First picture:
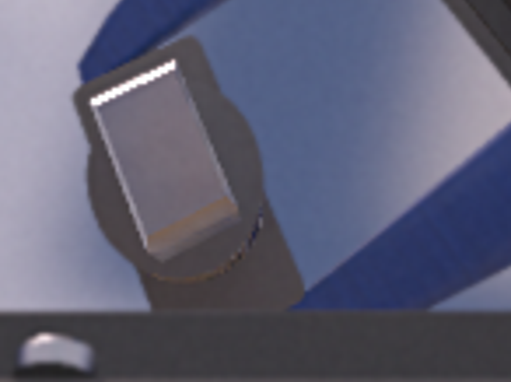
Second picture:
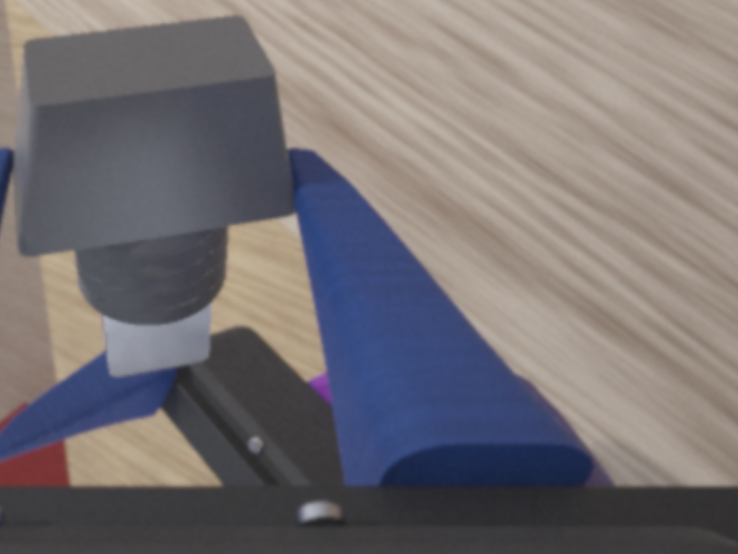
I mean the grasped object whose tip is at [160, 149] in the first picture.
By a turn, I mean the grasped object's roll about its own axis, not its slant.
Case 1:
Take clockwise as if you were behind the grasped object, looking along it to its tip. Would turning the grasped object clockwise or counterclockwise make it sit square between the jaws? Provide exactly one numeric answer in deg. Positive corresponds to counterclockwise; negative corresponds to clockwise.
-11
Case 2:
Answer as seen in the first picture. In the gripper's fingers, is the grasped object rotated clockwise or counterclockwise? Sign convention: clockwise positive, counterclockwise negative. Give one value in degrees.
11
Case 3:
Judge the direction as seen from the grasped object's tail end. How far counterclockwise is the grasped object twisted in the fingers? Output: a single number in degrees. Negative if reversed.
11
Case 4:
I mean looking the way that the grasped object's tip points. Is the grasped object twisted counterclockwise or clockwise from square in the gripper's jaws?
Counterclockwise
